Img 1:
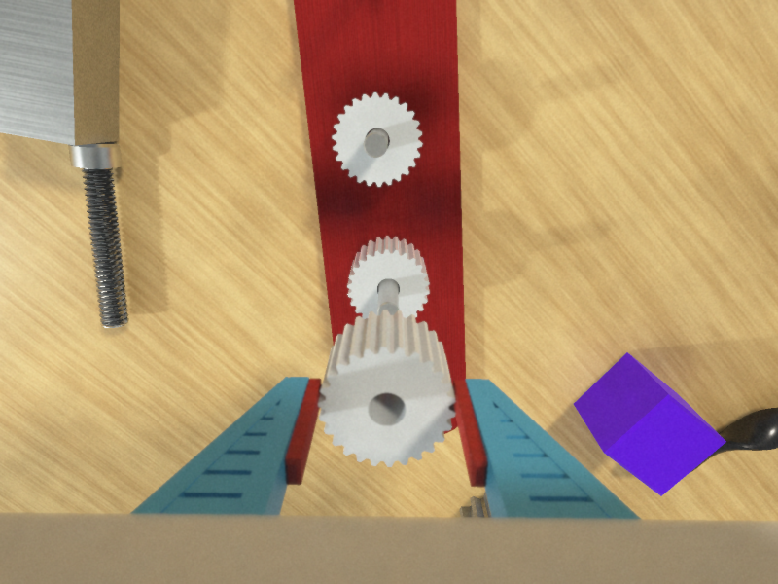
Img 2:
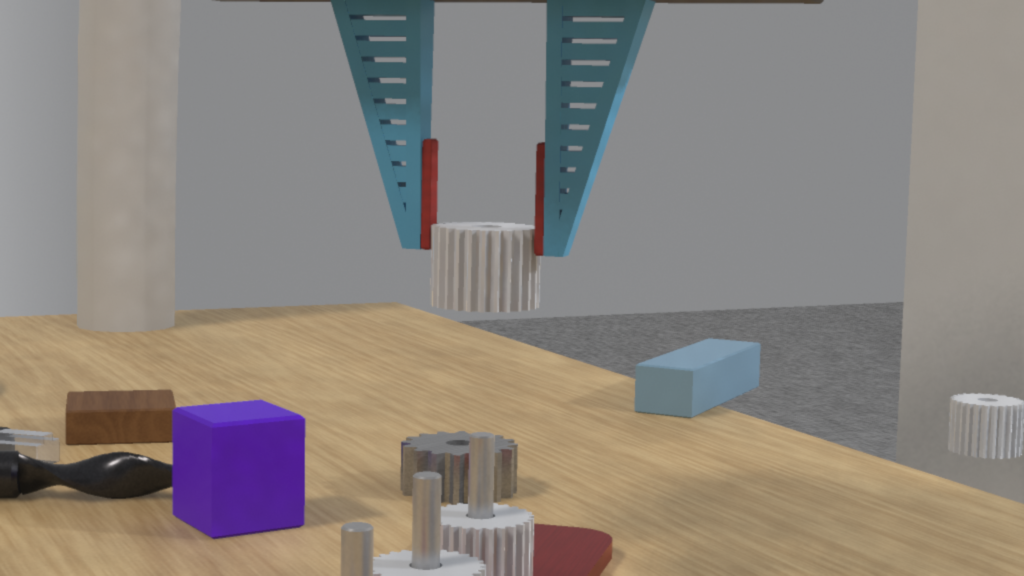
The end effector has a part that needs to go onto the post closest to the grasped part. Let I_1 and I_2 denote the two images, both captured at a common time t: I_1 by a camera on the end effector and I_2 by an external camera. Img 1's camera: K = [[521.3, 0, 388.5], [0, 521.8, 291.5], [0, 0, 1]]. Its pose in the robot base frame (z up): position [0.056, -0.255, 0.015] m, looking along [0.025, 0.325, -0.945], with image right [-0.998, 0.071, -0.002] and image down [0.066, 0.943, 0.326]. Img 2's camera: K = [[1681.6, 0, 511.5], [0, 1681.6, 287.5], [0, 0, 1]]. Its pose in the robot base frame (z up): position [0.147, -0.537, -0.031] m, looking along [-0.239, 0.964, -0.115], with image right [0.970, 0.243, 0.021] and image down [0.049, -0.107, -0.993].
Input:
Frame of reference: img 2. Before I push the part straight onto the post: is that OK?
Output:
Yes. It's lined up and straight, so slide it straight on.

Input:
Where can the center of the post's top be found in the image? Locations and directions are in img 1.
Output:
(388, 312)

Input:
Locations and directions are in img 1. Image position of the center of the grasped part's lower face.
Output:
(387, 363)

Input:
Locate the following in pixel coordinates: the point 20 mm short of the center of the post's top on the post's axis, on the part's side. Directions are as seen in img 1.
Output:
(387, 348)

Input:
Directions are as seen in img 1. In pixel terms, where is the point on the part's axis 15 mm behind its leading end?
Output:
(386, 406)

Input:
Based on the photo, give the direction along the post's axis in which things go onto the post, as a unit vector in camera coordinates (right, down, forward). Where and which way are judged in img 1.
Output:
[0.00, -0.33, 0.95]

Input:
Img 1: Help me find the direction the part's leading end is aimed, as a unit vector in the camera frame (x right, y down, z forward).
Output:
[0.00, -0.33, 0.95]

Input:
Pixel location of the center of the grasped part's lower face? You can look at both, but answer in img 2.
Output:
(484, 305)

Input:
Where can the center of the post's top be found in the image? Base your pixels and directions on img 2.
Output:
(482, 434)

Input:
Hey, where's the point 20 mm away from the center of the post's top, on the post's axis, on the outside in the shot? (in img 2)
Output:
(484, 337)

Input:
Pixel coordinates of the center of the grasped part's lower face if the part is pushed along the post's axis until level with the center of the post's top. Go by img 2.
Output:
(482, 434)

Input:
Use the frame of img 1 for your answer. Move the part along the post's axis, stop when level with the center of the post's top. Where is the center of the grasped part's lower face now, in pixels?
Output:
(388, 312)
